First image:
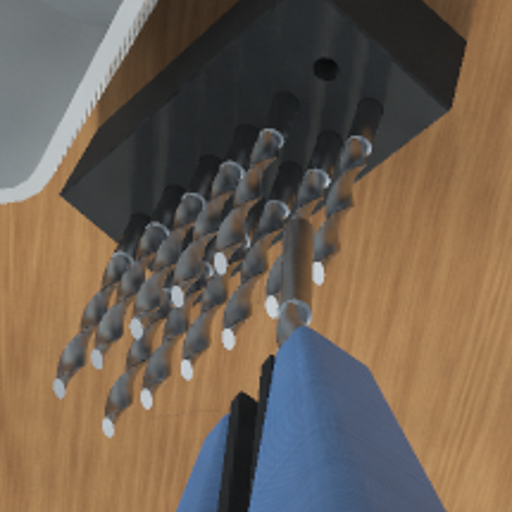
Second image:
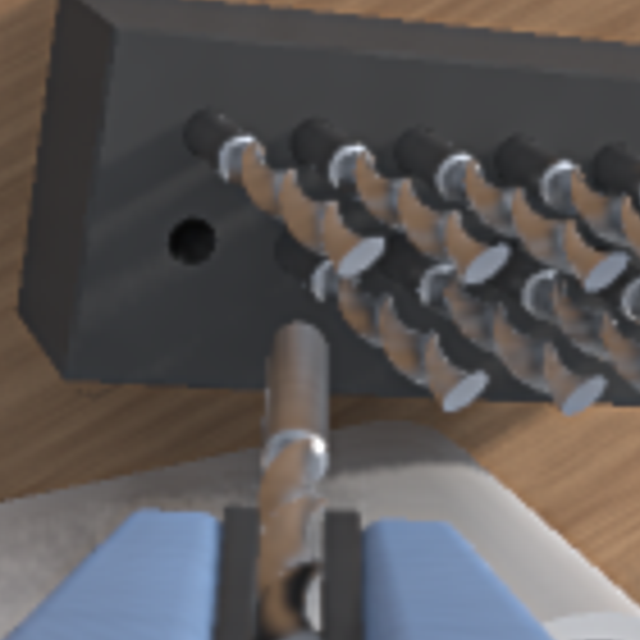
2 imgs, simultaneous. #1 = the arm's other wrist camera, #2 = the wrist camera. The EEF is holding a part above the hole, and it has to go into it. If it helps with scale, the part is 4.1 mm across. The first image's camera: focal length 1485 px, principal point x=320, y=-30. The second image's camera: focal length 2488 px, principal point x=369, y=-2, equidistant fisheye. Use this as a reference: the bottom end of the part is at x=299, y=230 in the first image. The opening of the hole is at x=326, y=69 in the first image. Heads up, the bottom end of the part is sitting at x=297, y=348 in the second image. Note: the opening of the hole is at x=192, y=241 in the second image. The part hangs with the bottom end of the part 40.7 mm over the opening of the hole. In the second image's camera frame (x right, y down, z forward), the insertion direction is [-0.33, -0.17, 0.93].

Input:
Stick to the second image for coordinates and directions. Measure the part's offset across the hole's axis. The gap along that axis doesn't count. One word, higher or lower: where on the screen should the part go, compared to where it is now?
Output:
lower

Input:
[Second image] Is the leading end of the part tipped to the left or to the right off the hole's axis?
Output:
right

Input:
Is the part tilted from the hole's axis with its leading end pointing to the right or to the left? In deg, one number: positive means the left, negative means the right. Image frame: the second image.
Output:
-18
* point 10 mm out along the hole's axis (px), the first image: x=312, y=104
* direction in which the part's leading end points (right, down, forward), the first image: [0.01, -0.25, 0.97]
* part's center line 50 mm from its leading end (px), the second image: x=287, y=632
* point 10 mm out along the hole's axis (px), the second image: x=224, y=273
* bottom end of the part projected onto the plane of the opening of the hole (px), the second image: x=152, y=206
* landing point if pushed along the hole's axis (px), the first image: x=356, y=67

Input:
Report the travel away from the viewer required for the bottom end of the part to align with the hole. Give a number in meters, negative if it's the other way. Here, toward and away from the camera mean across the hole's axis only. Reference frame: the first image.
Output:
0.0024
